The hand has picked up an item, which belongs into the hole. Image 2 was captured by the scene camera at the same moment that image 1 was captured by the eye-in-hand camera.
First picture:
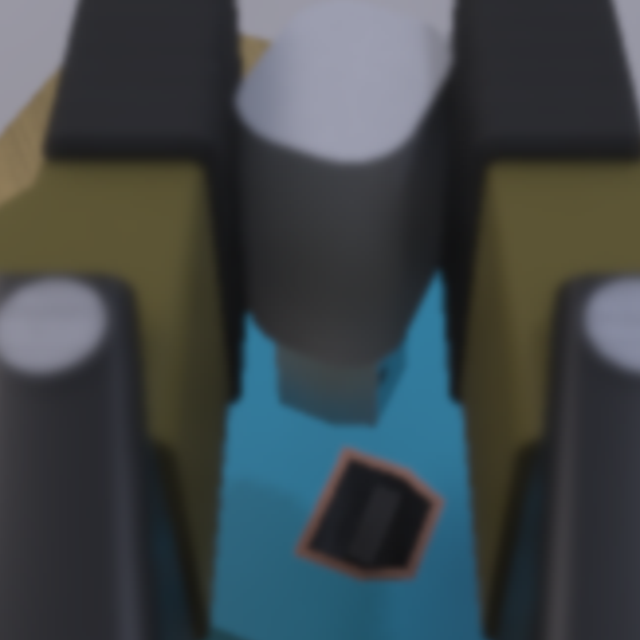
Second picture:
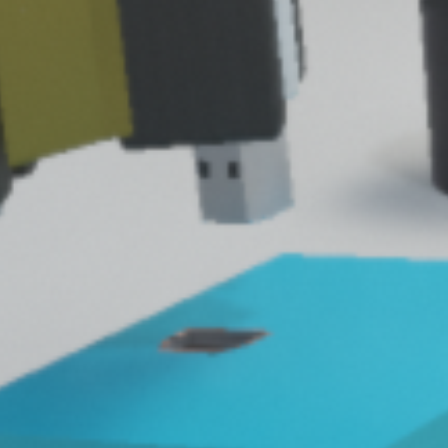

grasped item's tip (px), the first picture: (346, 380)
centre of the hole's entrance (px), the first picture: (373, 518)
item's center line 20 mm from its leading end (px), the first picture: (346, 205)
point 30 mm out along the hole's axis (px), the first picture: (357, 282)
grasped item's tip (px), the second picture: (243, 214)
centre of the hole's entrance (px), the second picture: (209, 340)
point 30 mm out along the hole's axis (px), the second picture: (183, 53)
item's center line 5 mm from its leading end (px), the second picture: (237, 167)
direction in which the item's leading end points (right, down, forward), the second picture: [0.10, 0.95, 0.30]
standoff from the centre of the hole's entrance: 12.8 mm
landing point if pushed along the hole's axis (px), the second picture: (253, 334)
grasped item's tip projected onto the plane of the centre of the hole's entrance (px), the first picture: (353, 469)

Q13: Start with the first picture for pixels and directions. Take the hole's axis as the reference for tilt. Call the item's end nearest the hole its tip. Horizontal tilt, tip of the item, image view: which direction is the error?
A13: Left

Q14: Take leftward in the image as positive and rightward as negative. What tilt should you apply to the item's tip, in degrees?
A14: -3°

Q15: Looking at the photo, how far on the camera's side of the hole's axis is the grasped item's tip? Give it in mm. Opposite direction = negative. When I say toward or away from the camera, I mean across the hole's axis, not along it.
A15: -4.5

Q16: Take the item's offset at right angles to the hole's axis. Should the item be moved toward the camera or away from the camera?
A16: toward the camera

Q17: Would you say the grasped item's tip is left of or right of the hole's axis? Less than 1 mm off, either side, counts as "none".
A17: left

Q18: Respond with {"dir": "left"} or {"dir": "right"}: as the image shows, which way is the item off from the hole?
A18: {"dir": "left"}

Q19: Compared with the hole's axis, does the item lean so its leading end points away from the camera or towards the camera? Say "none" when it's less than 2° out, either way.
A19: none

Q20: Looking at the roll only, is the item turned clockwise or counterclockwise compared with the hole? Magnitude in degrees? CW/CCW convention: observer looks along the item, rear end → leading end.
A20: 2° clockwise

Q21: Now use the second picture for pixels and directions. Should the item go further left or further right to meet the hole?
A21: left

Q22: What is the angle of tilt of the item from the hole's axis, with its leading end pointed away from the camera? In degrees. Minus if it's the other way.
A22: 3

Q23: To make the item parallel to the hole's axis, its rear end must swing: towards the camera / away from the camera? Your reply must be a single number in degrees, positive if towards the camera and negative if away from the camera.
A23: -3
